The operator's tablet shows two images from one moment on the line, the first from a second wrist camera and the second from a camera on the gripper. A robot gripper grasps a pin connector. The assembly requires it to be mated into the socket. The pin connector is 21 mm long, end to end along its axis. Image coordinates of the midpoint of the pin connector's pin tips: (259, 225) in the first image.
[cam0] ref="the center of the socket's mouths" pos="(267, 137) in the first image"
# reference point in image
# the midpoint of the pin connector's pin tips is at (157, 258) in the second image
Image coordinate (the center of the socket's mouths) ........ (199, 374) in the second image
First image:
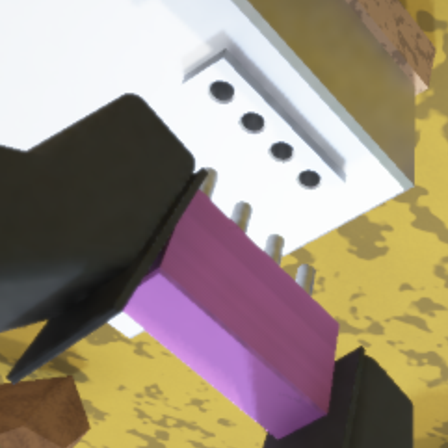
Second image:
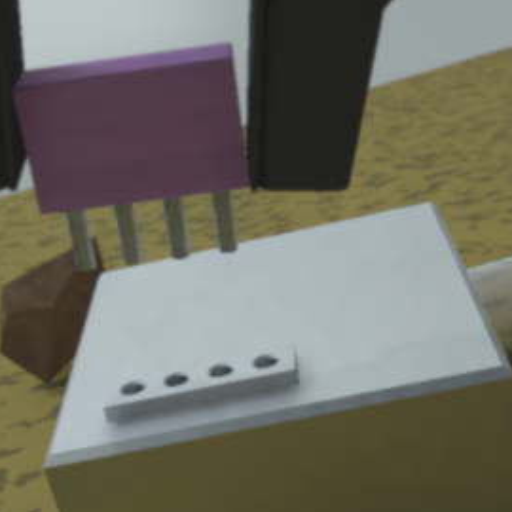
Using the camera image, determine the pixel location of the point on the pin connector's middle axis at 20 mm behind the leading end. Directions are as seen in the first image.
(225, 353)
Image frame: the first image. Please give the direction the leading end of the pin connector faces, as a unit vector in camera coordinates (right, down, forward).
[-0.02, -0.62, 0.79]
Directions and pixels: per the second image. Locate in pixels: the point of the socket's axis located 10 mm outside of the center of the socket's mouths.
(176, 294)
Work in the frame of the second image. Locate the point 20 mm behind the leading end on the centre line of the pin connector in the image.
(125, 75)
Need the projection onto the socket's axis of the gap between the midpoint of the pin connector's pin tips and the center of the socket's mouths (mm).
14.8 mm
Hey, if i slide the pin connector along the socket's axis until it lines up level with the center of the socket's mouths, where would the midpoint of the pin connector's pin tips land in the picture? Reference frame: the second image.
(191, 377)
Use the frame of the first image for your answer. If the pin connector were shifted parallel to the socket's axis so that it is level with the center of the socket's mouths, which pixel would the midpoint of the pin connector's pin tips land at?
(274, 140)
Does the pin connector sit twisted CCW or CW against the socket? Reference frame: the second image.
It sits twisted 1.5° CCW.
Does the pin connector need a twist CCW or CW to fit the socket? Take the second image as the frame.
It needs a 1.5° twist CW.
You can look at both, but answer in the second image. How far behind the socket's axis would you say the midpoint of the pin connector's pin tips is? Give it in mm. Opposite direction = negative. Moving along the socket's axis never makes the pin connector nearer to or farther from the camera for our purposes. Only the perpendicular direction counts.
-0.3
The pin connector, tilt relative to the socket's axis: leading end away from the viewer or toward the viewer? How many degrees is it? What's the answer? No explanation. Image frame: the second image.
Away, 4.0 deg
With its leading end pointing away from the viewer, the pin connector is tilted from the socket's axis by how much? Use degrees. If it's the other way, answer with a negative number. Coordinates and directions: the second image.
4.0
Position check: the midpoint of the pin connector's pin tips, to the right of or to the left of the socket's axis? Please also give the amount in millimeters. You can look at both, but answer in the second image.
Left, 0.9 mm
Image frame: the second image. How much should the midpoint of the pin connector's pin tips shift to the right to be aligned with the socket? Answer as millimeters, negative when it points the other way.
0.9
